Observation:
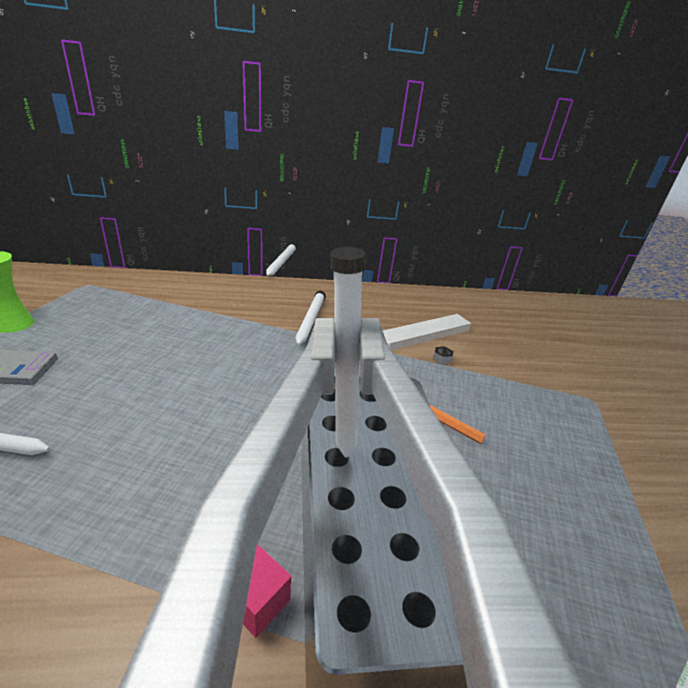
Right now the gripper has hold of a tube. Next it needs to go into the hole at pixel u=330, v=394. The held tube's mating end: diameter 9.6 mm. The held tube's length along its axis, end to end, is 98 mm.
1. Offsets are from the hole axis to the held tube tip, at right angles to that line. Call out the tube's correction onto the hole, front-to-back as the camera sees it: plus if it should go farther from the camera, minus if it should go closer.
+42 mm
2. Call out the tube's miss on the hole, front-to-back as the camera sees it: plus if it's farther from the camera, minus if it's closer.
-42 mm
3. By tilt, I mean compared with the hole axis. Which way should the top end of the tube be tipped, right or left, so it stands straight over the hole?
It should be tipped right.
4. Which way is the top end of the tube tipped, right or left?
It's tipped left.
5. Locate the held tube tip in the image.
(346, 455)
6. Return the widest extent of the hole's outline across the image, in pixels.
21 px
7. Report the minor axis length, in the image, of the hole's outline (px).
13 px
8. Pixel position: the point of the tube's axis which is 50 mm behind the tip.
(347, 368)
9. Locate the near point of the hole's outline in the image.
(328, 401)
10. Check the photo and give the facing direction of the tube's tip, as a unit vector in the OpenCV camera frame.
[0.00, 0.84, 0.55]
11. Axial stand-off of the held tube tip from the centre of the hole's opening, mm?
0 mm
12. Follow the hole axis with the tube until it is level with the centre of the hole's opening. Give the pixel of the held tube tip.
(346, 455)
